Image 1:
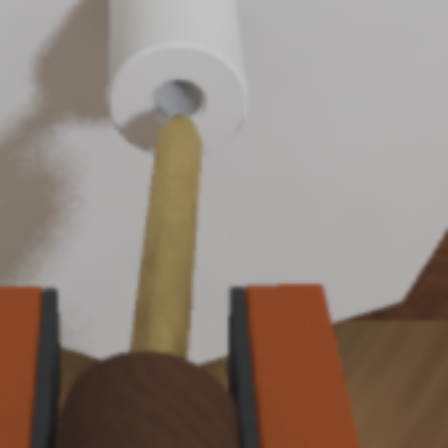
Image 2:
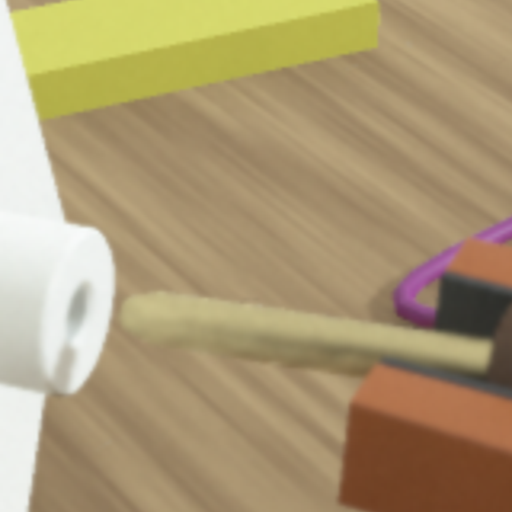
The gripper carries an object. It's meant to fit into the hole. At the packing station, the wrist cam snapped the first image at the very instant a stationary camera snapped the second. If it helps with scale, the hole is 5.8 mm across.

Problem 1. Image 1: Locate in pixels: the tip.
(180, 126)

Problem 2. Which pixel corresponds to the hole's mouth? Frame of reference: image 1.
(178, 103)

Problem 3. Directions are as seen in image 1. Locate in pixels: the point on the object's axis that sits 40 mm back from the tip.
(151, 425)

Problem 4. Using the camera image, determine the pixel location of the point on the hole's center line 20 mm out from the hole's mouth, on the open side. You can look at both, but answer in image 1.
(184, 238)

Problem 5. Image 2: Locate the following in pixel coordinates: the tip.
(128, 313)

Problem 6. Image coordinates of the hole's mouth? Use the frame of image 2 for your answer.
(80, 314)

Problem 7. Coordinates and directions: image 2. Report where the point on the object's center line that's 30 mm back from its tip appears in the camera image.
(413, 357)

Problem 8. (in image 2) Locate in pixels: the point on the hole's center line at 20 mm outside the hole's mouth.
(271, 354)

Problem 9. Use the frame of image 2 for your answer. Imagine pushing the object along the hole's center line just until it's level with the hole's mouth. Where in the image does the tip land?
(80, 304)

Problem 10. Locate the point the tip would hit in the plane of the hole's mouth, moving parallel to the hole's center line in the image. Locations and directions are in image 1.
(179, 95)

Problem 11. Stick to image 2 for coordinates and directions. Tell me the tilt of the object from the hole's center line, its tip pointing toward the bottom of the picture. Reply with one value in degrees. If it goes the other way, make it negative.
2.4

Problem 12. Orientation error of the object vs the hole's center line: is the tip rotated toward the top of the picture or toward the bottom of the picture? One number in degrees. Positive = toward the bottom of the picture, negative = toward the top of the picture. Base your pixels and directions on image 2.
2.4

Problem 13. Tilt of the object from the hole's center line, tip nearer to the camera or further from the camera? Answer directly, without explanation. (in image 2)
Further

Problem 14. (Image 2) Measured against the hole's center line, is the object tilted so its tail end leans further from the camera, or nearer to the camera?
Nearer

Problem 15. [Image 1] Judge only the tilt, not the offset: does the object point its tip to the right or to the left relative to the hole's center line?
Right

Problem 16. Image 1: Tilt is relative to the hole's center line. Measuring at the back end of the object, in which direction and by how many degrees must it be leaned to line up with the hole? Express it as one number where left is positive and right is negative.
-5.3°
